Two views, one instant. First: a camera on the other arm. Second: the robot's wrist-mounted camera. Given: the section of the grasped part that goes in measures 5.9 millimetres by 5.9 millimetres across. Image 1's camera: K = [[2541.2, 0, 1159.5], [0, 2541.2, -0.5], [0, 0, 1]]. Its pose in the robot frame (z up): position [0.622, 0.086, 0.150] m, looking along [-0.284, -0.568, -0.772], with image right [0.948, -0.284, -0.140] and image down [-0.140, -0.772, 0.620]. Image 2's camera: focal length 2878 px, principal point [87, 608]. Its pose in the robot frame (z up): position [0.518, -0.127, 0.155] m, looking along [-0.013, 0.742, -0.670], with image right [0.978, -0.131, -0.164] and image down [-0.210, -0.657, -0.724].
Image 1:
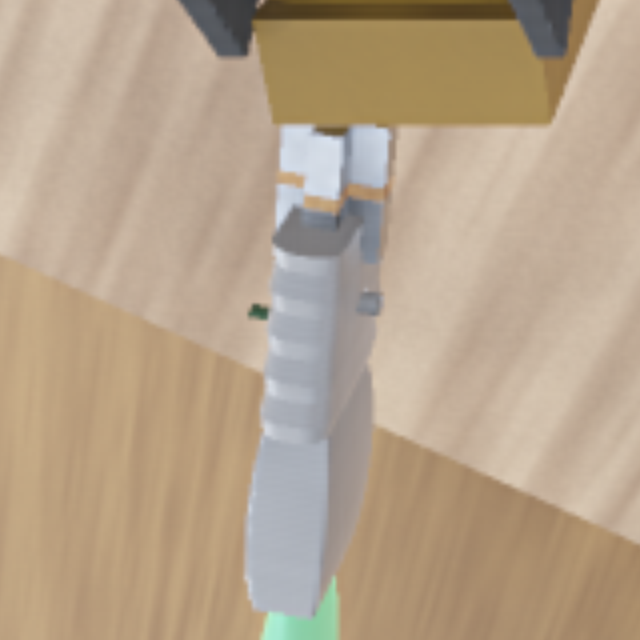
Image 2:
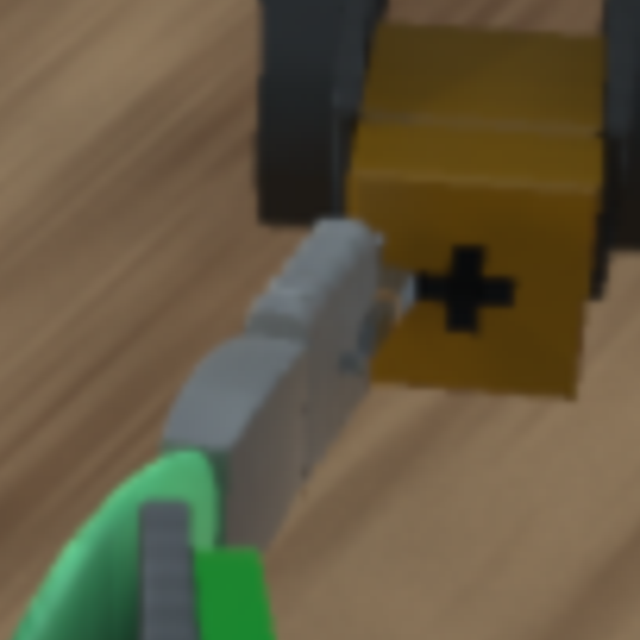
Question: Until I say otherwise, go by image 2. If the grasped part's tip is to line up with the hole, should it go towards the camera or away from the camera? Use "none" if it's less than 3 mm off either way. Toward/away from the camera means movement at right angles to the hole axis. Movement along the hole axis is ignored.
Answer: none
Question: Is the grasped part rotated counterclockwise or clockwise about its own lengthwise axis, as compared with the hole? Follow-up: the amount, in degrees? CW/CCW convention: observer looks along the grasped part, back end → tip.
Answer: 0.9 degrees counterclockwise
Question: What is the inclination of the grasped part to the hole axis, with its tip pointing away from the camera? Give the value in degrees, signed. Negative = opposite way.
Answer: +4.3
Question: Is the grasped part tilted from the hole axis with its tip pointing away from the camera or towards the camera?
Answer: away
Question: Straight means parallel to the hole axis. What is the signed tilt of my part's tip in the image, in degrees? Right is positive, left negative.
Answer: 12.1°
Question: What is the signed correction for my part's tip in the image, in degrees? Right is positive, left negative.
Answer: -12.1°
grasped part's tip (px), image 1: [341, 112]
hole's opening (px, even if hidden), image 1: [447, 59]
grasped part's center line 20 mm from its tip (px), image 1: [317, 405]
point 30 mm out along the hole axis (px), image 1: [514, 472]
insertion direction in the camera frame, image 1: [0.00, -0.87, -0.49]
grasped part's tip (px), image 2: [367, 277]
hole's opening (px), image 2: [465, 289]
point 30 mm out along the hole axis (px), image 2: [436, 560]
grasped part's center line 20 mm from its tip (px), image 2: [267, 412]
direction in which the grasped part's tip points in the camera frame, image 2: [0.36, -0.47, 0.81]
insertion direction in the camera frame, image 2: [0.16, -0.57, 0.81]
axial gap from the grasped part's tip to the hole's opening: 2.5 mm
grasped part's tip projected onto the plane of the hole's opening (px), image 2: [371, 257]
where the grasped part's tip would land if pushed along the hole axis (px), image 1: [334, 74]
